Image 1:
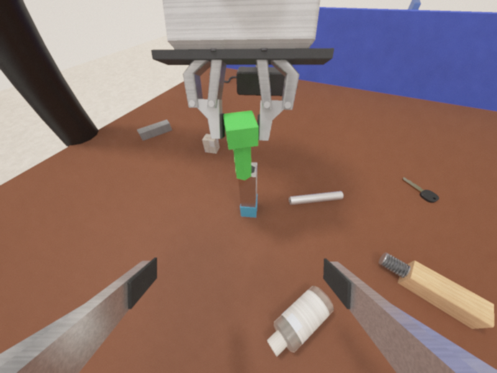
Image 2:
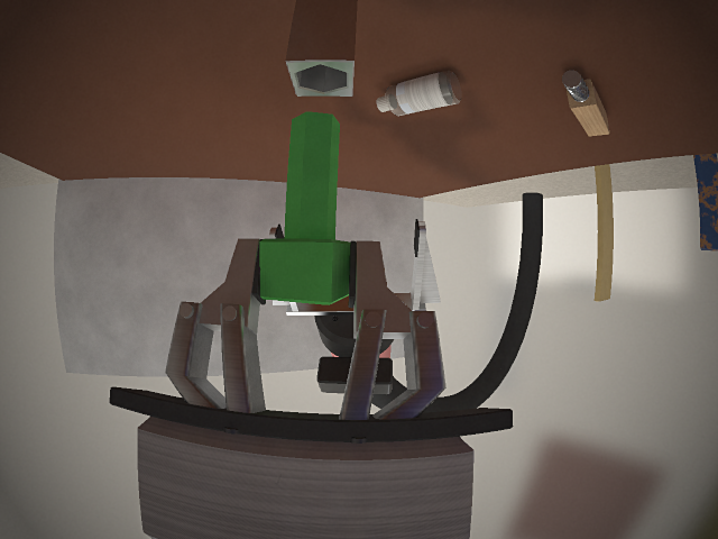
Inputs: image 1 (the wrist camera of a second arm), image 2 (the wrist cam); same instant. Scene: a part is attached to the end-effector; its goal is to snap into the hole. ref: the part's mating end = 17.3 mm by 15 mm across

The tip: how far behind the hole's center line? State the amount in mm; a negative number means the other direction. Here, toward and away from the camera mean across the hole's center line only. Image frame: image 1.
-15.2
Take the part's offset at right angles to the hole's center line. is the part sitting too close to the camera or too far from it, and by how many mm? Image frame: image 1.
too close to the camera, 15.2 mm
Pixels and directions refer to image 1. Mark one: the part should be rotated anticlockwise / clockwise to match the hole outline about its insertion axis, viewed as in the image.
clockwise
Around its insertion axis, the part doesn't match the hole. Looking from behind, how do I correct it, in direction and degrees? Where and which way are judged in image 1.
Clockwise by 16°
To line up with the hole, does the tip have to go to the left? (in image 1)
no
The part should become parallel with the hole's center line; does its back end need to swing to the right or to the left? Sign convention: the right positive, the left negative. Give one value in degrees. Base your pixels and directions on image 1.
0
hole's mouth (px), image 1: (247, 168)
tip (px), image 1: (243, 174)
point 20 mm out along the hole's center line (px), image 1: (247, 155)
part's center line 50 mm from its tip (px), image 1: (240, 132)
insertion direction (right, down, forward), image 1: [0.03, 0.65, 0.76]
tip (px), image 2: (316, 121)
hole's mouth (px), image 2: (322, 80)
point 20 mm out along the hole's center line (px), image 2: (317, 136)
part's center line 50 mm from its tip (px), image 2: (309, 262)
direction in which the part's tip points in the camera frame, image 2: [0.03, -1.00, -0.06]
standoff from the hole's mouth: 7.8 mm
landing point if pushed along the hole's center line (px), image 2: (317, 102)
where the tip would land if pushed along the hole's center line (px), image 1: (243, 179)
